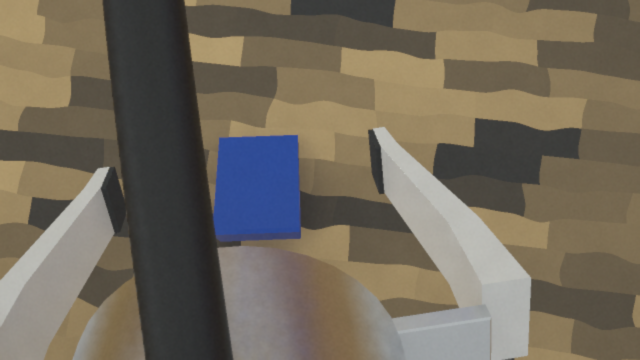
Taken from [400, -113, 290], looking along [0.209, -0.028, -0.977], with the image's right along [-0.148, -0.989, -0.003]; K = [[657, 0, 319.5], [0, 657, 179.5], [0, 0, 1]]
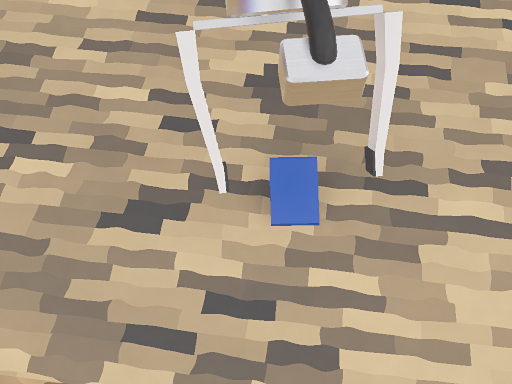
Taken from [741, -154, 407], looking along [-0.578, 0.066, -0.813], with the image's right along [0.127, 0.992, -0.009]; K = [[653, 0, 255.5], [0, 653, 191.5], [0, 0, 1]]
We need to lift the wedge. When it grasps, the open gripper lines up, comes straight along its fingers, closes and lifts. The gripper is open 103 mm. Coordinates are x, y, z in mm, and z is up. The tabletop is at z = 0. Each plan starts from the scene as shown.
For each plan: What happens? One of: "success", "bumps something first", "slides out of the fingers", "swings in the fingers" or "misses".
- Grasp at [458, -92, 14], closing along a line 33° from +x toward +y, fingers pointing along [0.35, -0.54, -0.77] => slides out of the fingers
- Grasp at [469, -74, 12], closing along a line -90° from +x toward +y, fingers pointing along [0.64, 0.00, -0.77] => success
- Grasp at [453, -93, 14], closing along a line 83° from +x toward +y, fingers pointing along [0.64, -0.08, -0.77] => success
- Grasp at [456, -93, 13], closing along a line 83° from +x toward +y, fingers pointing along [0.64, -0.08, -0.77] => success
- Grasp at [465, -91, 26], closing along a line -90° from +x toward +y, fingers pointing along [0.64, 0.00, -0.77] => misses
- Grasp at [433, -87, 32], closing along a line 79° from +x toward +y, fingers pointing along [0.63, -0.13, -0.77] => misses
